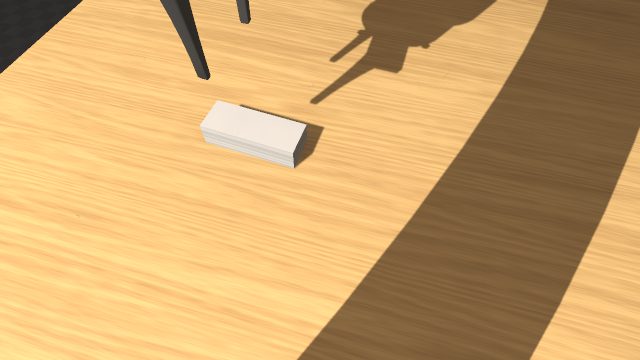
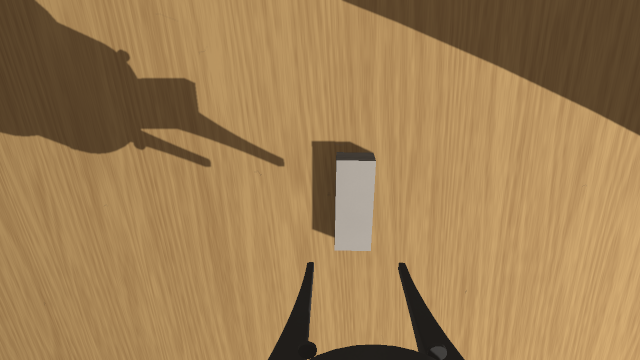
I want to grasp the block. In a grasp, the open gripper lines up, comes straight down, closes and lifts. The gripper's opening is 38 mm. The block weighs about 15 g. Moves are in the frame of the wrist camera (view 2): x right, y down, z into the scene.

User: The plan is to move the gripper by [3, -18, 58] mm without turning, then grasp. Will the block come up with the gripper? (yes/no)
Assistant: yes

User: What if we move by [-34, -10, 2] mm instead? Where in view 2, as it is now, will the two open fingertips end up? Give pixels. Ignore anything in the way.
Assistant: [239, 241] and [322, 242]

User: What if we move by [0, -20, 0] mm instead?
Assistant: [313, 220] and [398, 221]

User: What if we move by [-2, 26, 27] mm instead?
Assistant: [310, 304] and [383, 305]

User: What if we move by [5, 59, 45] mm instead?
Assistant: [323, 352] and [391, 353]

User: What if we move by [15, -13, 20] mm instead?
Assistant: [344, 231] and [420, 231]

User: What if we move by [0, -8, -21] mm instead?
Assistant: [313, 256] and [409, 256]

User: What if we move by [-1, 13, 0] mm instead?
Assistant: [311, 294] and [396, 295]
